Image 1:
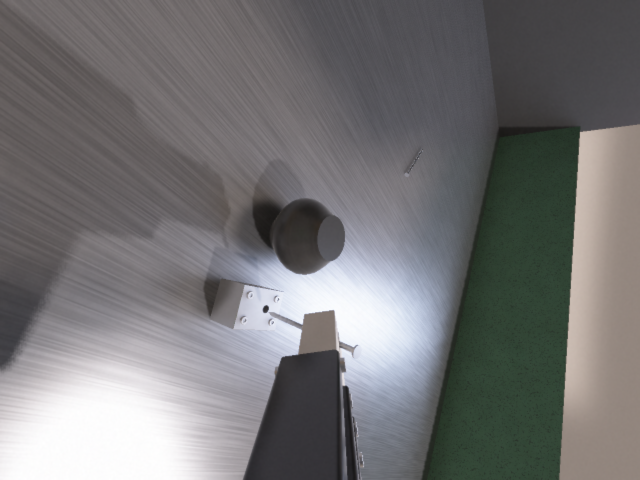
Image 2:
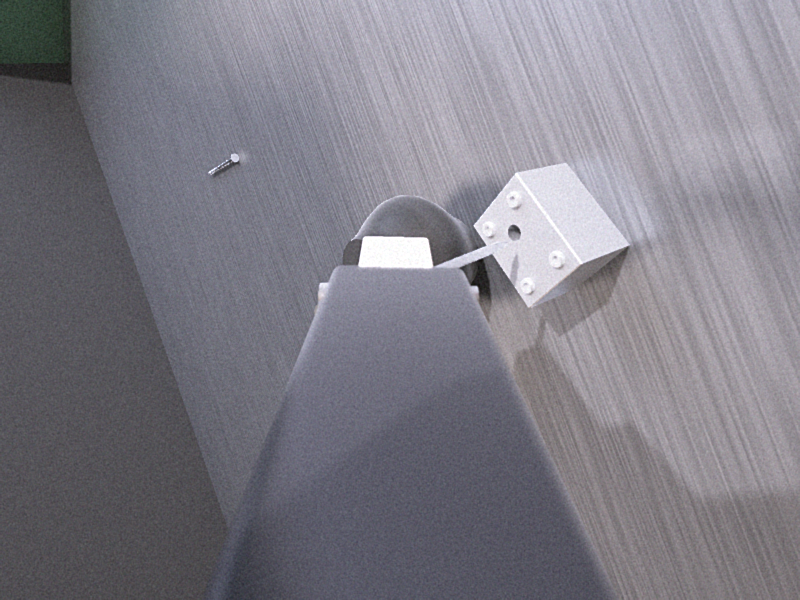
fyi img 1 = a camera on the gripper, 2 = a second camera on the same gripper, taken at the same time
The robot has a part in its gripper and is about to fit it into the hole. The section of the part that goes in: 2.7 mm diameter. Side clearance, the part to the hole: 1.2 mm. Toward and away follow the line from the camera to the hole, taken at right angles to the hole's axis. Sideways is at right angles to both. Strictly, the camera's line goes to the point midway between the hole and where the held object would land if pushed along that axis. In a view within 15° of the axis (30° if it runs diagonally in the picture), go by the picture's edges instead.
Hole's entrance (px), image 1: [265, 309]
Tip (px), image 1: [268, 312]
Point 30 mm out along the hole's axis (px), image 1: [300, 320]
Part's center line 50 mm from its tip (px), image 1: [329, 339]
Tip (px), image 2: [507, 242]
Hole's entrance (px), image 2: [514, 232]
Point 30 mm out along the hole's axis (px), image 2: [441, 254]
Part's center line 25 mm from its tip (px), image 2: [451, 265]
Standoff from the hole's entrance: 6 mm
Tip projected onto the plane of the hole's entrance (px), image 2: [520, 238]
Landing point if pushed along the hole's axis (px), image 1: [262, 310]
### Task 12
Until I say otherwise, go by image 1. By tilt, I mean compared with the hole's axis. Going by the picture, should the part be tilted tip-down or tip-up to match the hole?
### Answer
tip-down
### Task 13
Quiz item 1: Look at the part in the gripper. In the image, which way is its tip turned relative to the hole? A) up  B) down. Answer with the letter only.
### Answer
A
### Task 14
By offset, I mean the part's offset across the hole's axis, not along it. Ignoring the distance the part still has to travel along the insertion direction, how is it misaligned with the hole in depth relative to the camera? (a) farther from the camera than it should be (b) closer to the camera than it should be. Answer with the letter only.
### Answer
b
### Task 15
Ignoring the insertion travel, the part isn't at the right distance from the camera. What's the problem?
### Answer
It's too close to the camera.
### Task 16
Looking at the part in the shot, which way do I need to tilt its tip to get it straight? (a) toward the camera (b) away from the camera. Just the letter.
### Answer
a
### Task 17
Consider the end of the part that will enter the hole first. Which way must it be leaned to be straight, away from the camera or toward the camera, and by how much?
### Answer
Toward the camera, 4°
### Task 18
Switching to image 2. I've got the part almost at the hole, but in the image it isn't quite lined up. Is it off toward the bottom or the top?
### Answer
bottom
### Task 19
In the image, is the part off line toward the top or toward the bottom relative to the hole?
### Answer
Toward the bottom
